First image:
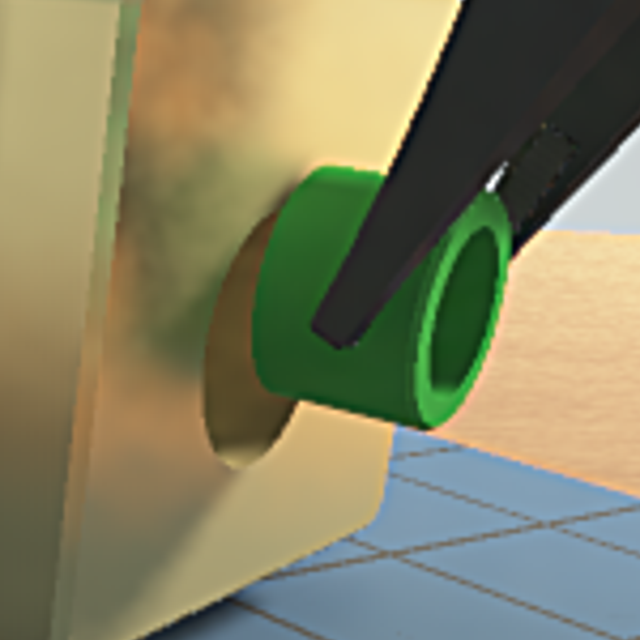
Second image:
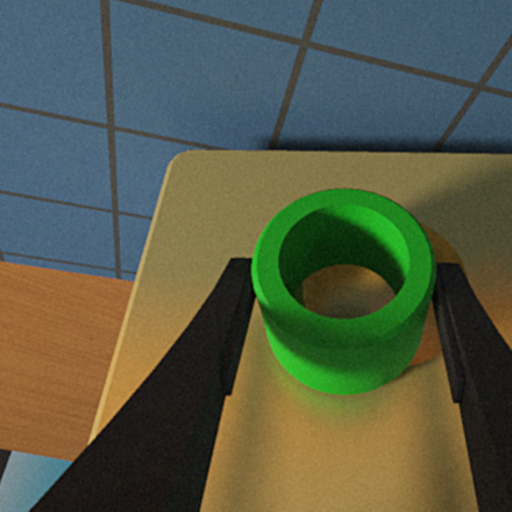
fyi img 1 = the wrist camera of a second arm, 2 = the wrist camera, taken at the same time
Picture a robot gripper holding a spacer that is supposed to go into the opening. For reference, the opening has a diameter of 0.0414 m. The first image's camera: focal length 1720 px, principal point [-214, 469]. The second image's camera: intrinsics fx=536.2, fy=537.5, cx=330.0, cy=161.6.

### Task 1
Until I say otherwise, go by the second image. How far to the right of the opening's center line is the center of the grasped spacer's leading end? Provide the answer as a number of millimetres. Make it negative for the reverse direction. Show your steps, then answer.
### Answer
Leading end at [344, 313], opening at [385, 283]
Gap along the axis ≈ 0.9 mm
Pushed straight in, it lands at [344, 314]
Its miss has a component of 38.7 px to the left
Scale that way ≈ 4.11 px/mm
Offset = 38.7 / 4.11 = 9.4 mm
=> -9.4
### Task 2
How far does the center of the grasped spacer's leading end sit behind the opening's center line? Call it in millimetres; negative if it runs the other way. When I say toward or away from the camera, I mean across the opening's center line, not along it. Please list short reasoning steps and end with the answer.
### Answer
The second image: leading end at [344, 313], opening at [385, 283]
The first image: leading end at [306, 281], opening at [265, 339]
Let g be the gap along the axis, d the offset away from the second image's camera, and s the offset to the right in the second image
s ≈ -9.4 mm
In the second image it looks -8.4 mm out along the axis: 0.45 g + 0.89 d + 0.07 s = -8.4
In the first image it looks 4.1 mm out along the axis: 0.92 g + 0.05 d - 0.4 s = 4.1
Solving: g = 0.9 mm, d = -9.1 mm
=> -9.1
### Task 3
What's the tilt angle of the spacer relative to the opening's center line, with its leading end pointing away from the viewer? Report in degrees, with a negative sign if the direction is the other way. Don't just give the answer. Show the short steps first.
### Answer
If it were straight, the spacer would be seen about 23° from end-on
It's seen about 25° from end-on
Its tail end leans 25 - 23 = 2° away from the viewer, so its leading end points toward the viewer
=> -2
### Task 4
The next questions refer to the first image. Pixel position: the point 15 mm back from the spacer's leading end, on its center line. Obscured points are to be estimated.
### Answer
[397, 300]
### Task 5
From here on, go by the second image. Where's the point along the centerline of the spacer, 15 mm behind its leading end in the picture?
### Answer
[343, 282]
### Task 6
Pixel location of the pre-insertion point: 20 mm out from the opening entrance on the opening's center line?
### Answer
[391, 242]
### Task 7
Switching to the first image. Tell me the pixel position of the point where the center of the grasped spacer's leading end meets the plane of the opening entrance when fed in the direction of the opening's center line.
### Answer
[301, 280]
